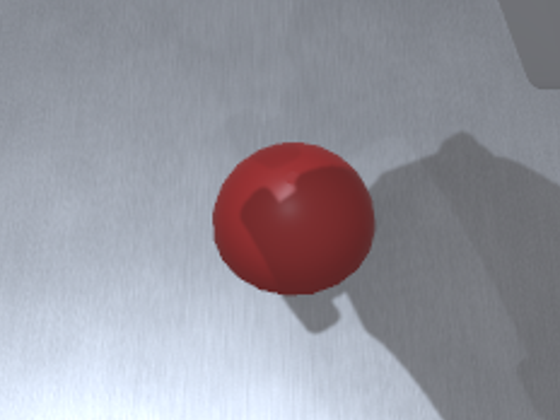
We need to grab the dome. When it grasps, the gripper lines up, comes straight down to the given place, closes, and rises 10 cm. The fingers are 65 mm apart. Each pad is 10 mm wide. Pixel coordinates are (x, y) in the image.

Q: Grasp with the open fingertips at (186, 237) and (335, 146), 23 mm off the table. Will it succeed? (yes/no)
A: no
